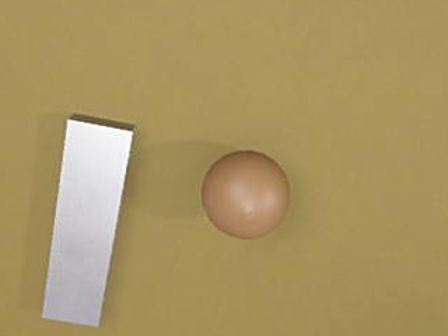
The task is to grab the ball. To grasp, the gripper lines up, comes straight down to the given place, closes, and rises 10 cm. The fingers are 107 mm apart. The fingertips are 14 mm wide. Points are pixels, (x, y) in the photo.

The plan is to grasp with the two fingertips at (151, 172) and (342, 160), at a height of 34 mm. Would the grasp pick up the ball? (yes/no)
no
